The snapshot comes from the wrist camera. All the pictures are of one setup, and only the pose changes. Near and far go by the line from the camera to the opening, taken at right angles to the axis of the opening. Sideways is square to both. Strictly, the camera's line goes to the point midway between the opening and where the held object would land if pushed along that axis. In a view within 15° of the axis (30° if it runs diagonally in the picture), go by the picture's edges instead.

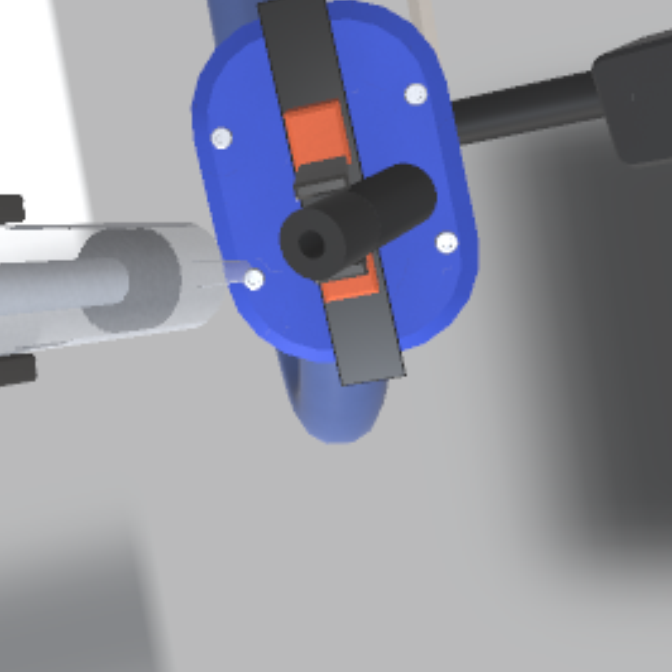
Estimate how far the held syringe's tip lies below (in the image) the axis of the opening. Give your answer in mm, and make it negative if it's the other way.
-1.4

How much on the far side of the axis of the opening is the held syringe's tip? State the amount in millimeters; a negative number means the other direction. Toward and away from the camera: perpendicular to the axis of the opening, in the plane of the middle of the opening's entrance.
-2.0

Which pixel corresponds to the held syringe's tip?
(243, 270)

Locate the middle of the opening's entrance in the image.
(311, 244)

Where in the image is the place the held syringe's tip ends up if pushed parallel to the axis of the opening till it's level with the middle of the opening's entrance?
(316, 232)

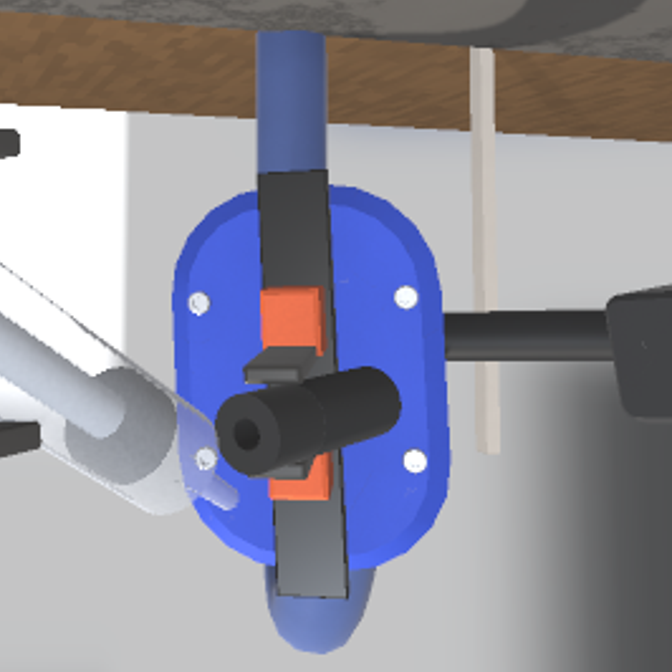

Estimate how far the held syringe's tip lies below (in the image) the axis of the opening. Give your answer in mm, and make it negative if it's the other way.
8.2

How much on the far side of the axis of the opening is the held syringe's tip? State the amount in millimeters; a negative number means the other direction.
-2.3

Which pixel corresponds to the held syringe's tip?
(229, 498)

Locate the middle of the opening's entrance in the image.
(246, 434)

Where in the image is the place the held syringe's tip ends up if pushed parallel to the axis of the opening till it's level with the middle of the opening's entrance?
(274, 483)

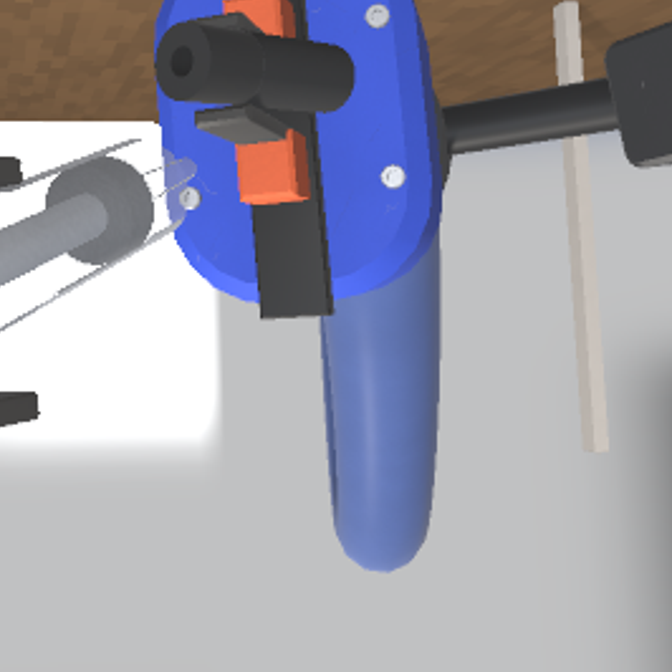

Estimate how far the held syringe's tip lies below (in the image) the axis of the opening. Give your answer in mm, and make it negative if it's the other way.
16.6

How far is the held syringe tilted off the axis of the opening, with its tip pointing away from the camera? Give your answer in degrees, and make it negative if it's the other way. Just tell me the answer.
19

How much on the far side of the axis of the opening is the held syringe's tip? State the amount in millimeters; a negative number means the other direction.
-5.4

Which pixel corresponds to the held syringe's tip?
(187, 168)

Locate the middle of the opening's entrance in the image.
(181, 61)

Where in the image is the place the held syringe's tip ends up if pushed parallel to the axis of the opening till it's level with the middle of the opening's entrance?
(198, 168)

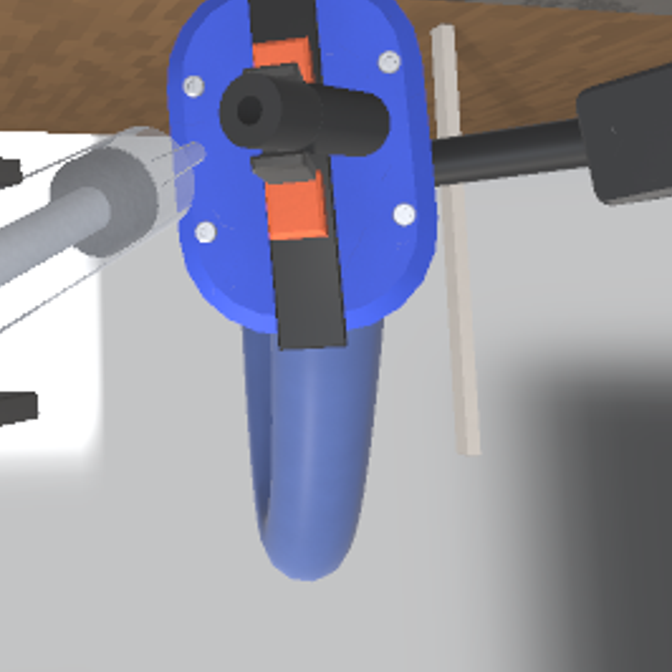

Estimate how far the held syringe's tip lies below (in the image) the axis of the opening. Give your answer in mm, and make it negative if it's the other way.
7.4

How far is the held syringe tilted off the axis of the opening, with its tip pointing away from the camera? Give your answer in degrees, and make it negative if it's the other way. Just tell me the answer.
11

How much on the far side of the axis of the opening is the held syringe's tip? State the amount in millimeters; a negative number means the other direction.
-2.2

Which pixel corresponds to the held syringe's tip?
(196, 151)

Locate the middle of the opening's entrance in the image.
(249, 110)

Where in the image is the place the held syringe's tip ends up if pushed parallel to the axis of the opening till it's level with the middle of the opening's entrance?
(255, 156)

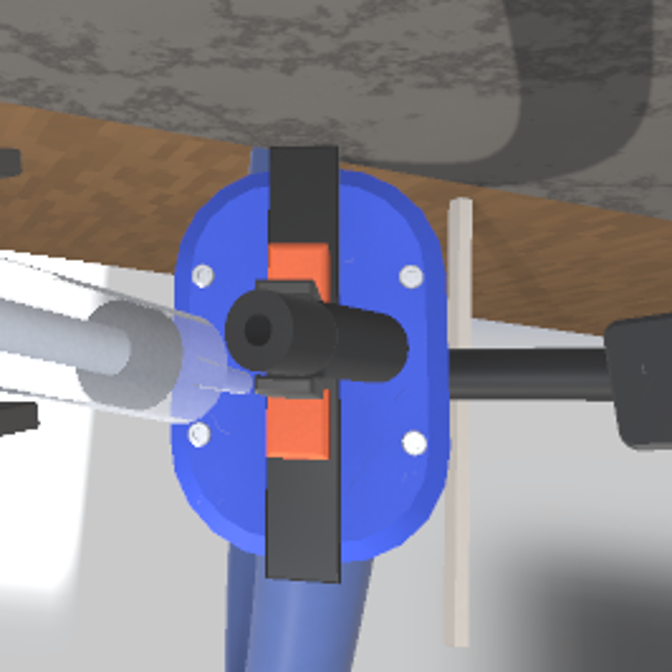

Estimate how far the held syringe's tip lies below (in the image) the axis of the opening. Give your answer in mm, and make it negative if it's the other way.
8.2

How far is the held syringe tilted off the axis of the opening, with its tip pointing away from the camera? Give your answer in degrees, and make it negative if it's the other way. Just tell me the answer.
0

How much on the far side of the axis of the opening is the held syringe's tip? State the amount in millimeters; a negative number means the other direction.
-0.8

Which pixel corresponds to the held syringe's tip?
(243, 383)

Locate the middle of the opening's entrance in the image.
(257, 329)

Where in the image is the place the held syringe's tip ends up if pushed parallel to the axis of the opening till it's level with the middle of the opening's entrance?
(257, 384)
